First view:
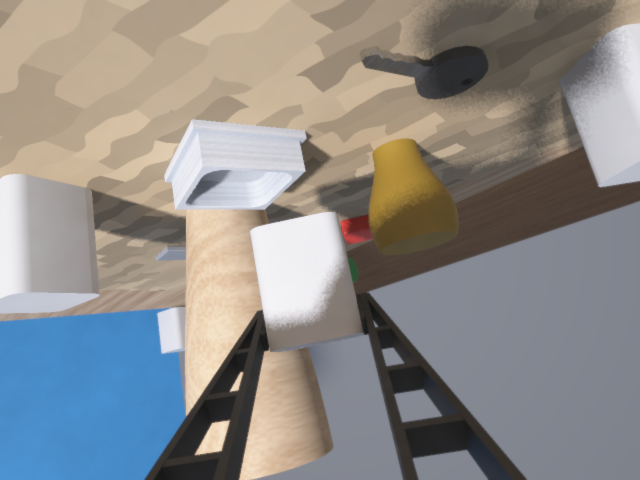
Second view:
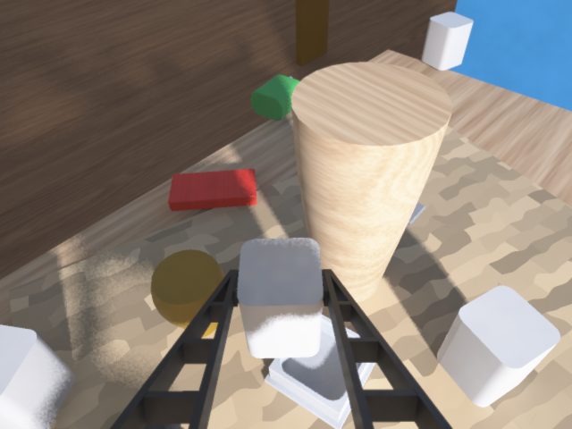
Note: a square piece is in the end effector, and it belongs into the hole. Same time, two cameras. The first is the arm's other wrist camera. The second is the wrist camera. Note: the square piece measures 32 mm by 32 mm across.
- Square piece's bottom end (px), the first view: (297, 231)
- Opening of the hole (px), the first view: (238, 190)
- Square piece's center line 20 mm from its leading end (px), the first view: (307, 282)
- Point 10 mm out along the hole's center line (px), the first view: (242, 215)
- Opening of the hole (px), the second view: (323, 355)
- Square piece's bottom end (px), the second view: (283, 324)
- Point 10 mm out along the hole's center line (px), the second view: (324, 346)
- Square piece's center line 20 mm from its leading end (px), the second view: (282, 300)
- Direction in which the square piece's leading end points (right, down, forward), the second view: [0.03, 0.69, 0.72]
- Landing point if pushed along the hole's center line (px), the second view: (285, 342)
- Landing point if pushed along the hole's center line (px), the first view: (289, 187)

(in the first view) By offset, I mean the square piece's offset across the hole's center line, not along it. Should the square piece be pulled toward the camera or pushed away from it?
pulled

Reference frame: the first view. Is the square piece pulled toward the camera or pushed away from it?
pushed

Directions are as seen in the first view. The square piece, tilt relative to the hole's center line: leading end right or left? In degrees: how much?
0°

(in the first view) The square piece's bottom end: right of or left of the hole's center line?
Right

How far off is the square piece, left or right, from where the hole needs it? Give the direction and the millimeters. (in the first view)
19.3 mm right

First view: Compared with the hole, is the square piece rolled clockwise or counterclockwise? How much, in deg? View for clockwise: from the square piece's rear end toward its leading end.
34° counterclockwise

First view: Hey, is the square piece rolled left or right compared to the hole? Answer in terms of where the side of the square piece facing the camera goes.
Left
